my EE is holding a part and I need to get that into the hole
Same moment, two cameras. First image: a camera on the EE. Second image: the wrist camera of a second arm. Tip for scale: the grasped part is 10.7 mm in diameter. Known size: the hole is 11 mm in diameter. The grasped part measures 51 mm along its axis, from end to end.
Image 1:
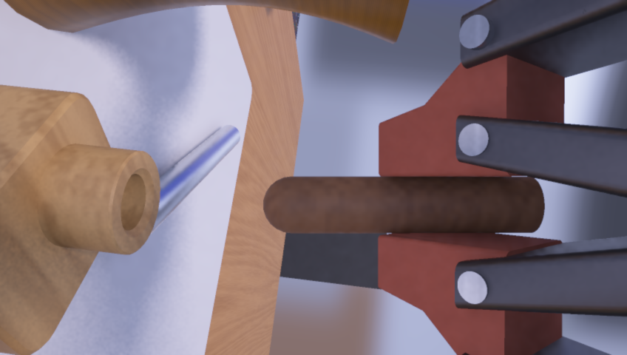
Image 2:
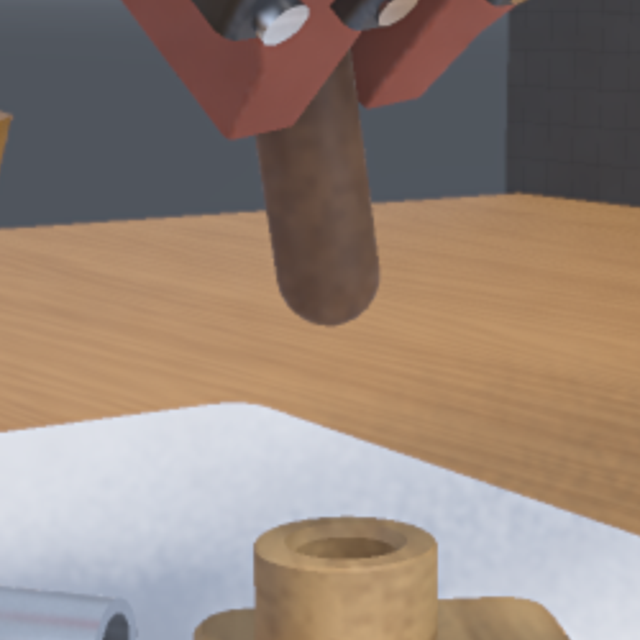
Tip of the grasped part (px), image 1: (263,204)
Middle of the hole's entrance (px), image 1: (138,202)
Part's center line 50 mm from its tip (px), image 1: (526,204)
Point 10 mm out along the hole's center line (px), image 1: (189,208)
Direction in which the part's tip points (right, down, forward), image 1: [-1.00, 0.00, -0.02]
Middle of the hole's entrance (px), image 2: (345,540)
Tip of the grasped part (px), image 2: (335,323)
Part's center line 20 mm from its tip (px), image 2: (307,130)
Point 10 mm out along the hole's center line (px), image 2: (345,452)
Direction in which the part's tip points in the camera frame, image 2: [0.11, 0.95, 0.30]
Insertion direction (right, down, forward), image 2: [-0.01, 0.96, 0.27]
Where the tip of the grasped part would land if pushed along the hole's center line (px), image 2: (336,547)
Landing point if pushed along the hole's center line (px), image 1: (138,190)

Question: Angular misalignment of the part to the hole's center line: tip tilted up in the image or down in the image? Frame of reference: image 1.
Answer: Down

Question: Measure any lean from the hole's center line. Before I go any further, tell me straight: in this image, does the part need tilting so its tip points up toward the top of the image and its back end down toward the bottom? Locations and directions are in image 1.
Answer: Yes

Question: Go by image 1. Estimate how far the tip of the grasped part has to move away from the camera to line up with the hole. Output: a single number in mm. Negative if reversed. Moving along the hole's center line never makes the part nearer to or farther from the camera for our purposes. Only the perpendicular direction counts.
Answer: +1.0

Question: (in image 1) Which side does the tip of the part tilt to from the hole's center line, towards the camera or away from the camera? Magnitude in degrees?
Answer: Towards, 4.0 degrees

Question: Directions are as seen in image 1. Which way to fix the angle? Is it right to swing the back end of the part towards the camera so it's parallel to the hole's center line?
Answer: Yes
